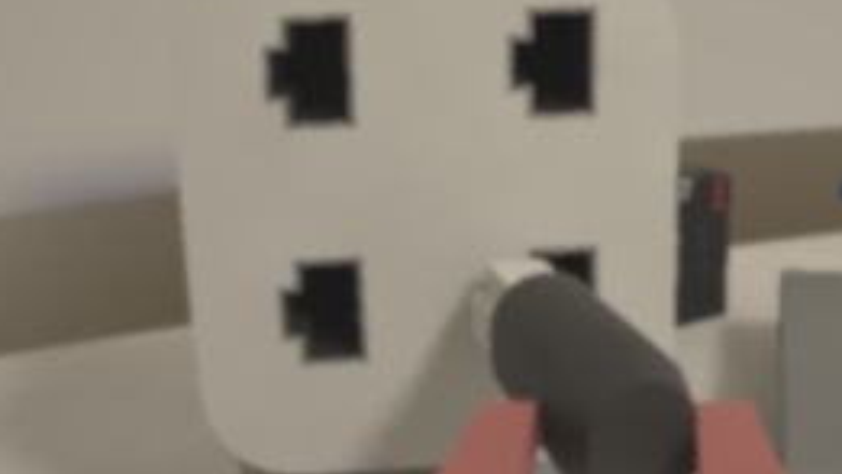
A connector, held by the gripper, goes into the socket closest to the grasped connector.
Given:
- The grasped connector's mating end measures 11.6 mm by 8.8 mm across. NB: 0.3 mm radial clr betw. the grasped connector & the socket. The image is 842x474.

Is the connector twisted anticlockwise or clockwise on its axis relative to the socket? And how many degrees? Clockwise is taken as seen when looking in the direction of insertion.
anticlockwise, 1 deg
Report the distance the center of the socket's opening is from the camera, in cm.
15.5 cm
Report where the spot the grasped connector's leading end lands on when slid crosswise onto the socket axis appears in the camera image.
(565, 303)
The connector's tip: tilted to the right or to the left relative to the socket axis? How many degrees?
left, 8 deg
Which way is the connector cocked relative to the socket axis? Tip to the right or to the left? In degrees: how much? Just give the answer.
left, 8 deg
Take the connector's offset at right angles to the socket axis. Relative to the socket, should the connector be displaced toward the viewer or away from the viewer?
Away from the viewer
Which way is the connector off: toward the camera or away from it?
Toward the camera, 1.9 mm.
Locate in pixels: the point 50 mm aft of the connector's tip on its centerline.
(644, 449)
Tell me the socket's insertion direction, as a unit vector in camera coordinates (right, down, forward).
[-0.19, -0.34, 0.92]
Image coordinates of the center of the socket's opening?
(563, 299)
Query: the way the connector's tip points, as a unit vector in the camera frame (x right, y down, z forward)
[-0.32, -0.30, 0.90]
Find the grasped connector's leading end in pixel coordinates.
(515, 306)
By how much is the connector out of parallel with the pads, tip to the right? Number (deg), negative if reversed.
-19
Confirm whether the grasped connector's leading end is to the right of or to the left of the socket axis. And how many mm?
left, 5.9 mm
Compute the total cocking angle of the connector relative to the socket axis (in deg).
8 deg
